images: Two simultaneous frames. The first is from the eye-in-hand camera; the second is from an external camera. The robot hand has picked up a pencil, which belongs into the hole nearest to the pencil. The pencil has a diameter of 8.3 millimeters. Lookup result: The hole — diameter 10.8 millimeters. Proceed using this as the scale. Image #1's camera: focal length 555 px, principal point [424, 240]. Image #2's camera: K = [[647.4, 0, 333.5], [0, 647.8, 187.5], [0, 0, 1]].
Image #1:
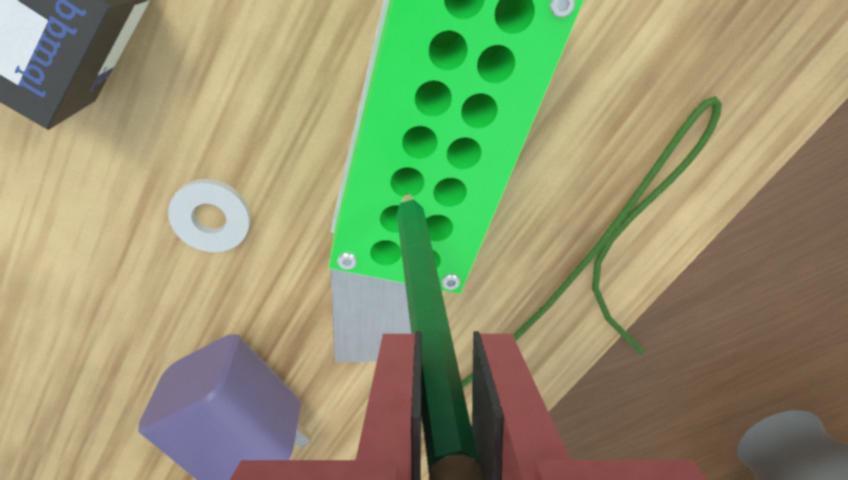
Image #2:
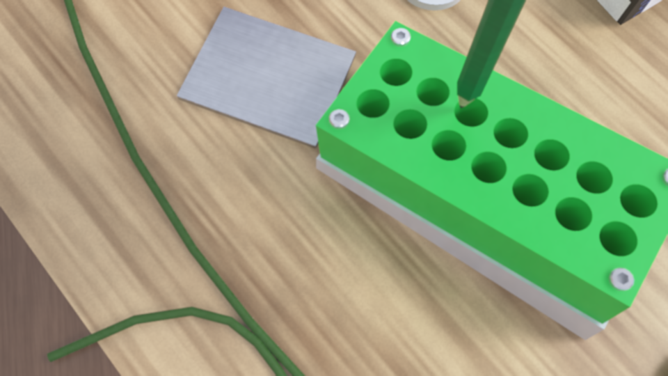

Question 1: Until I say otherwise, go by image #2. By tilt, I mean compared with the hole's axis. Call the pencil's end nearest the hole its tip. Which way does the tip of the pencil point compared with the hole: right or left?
Left

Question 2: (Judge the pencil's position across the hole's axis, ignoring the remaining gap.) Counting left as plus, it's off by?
3 mm

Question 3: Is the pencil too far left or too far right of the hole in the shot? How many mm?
Left, 3 mm

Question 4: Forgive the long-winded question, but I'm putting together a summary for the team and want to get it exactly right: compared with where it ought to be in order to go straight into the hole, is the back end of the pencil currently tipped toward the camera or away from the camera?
Toward

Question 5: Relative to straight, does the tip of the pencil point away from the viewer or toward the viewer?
away
